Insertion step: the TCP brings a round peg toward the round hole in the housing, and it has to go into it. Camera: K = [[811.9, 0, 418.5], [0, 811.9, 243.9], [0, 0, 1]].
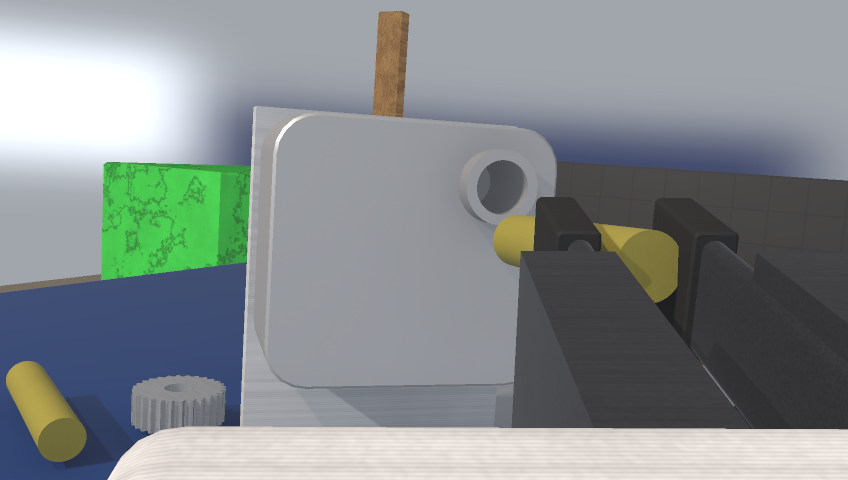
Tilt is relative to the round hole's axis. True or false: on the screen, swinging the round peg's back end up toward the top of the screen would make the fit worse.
True

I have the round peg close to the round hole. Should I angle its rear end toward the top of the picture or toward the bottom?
Bottom

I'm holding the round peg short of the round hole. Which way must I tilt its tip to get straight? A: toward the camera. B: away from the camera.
A

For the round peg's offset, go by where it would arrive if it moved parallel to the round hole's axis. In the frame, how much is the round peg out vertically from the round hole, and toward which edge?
13.1 mm, toward the bottom edge

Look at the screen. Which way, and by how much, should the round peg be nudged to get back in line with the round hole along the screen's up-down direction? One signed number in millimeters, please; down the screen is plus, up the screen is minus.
-13.1 mm
